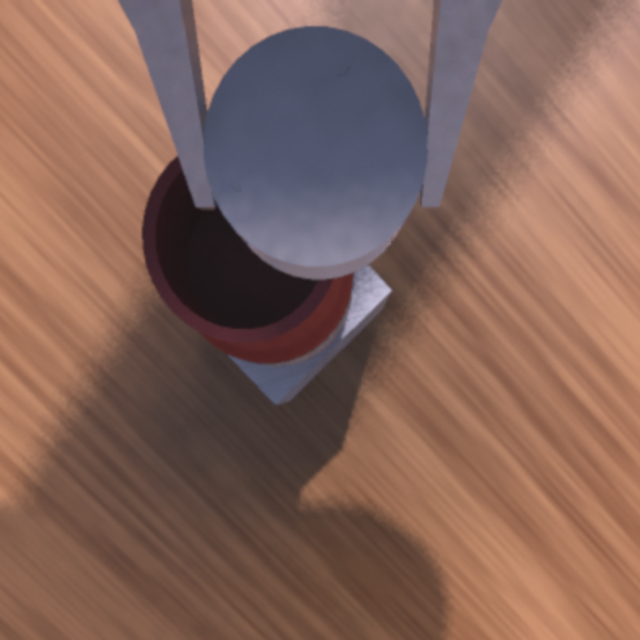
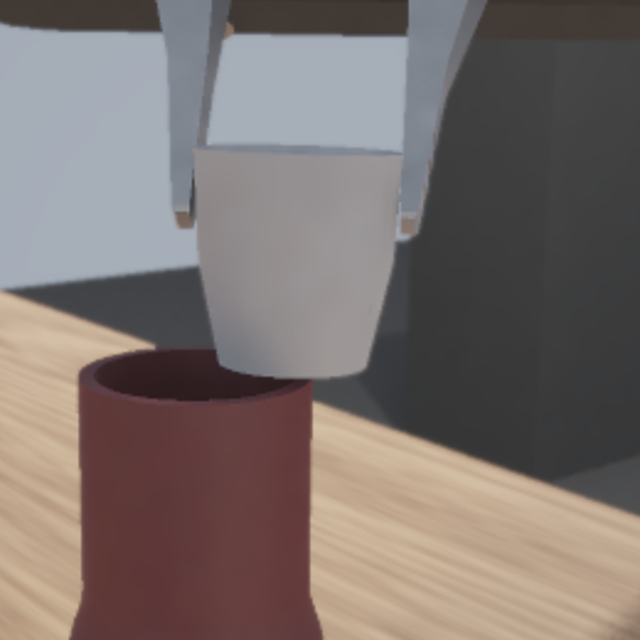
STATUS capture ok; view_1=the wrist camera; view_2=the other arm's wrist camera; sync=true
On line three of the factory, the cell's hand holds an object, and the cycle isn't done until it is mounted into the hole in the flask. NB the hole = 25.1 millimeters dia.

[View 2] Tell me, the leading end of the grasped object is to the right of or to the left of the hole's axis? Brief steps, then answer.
Leading end at x=292, y=362, hole at x=195, y=373
Gap along the axis ≈ 0.6 mm
Pushed straight in, it lands at x=292, y=367
Its miss has a component of 96.5 px to the right
Scale that way ≈ 8.01 px/mm
Offset = 96.5 / 8.01 = 12.0 mm
Answer: Right
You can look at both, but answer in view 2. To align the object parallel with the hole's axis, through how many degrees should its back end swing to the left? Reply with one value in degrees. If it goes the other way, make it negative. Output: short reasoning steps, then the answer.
Leading end at x=292, y=362
20 mm back along its center line: x=297, y=204
If it were straight, that would be at x=294, y=205
The difference has a component of 2.9 px to the right
At about 8.1 px/mm, that's 2.9 / 8.1 = 0.4 mm
Its back end leans asin(0.4 / 20) = 1° that way, so its leading end points to the left
Answer: +1
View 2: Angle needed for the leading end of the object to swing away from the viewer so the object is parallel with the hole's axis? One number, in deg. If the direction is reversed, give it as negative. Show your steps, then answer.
Leading end at x=292, y=362
20 mm back along its center line: x=297, y=204
If it were straight, that would be at x=294, y=205
The difference has a component of 1.2 px away from the viewer
At about 1.16 px/mm, that's 1.2 / 1.16 = 1.0 mm
Its back end leans asin(1.0 / 20) = 3° that way, so its leading end points toward the viewer
Answer: +3
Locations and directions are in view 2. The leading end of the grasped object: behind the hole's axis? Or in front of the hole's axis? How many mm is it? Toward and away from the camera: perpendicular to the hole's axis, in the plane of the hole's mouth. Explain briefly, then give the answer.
Leading end at x=292, y=362, hole at x=195, y=373
Gap along the axis ≈ 0.6 mm
Pushed straight in, it lands at x=292, y=367
Its miss has a component of 5.9 px away from the viewer
Scale that way ≈ 2.03 px/mm
Offset = 5.9 / 2.03 = 2.9 mm
Answer: 2.9 mm behind
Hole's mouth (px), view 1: x=241, y=240
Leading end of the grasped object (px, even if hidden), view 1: x=320, y=206
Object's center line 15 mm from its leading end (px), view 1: x=317, y=177
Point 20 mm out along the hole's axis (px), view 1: x=222, y=215
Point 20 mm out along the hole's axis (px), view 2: x=195, y=212
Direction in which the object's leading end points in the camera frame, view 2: [-0.03, 0.98, 0.17]
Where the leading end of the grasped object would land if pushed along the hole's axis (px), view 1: x=320, y=207
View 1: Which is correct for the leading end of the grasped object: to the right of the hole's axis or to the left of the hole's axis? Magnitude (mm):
11.6 mm right
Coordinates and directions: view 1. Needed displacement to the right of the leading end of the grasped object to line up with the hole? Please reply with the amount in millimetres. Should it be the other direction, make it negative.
-11.6
